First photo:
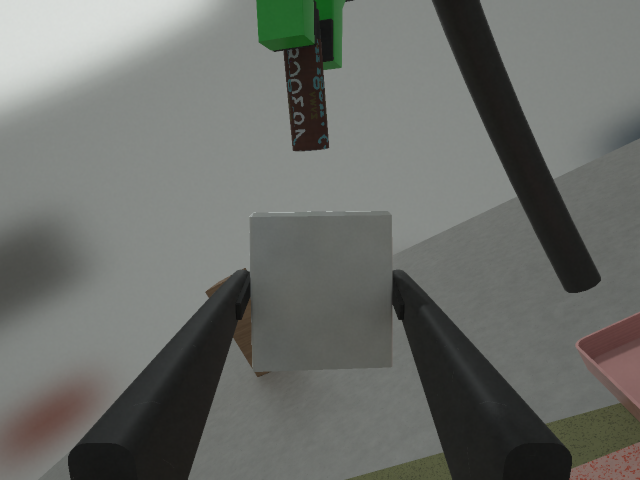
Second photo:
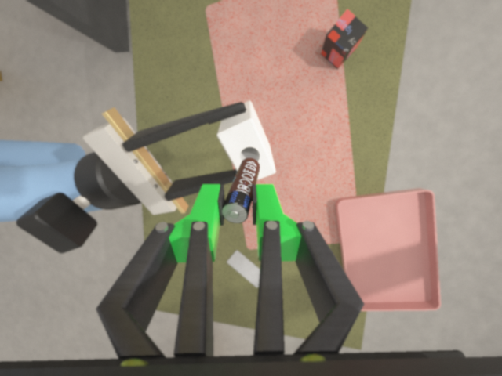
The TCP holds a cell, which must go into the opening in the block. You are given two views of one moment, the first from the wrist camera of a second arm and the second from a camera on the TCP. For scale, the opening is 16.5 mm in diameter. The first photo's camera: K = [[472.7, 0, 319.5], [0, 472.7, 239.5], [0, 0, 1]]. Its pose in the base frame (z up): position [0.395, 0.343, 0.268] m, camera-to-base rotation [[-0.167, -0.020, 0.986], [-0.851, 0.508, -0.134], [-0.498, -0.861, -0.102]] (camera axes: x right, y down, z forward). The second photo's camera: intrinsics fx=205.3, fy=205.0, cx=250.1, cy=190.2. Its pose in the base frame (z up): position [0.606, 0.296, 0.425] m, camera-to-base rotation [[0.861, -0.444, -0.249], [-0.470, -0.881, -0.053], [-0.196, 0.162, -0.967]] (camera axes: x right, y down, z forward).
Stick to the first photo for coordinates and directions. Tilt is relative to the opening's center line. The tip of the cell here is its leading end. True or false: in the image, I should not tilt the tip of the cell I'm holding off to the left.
False
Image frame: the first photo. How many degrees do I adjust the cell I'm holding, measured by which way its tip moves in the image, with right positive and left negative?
-4°
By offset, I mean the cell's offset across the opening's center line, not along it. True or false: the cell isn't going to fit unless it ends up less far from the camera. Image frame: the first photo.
True
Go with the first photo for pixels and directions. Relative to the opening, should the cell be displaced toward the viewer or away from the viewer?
Toward the viewer
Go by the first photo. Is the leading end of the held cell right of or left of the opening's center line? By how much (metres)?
Left, 0.004 m
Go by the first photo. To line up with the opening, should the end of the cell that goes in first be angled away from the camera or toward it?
toward
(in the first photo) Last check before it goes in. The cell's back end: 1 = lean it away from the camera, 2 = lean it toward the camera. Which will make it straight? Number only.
1
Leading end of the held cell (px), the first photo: [311, 149]
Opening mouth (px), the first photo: [321, 211]
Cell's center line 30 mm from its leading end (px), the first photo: [304, 68]
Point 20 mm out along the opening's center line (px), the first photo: [320, 159]
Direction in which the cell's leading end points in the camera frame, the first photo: [0.08, 0.97, 0.23]
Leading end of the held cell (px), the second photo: [250, 166]
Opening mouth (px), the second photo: [249, 156]
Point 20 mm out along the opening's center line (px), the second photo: [250, 168]
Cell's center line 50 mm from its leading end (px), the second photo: [234, 213]
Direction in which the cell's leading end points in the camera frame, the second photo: [0.16, -0.58, 0.80]
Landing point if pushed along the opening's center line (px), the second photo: [249, 151]
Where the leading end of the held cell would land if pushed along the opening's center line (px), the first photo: [311, 211]
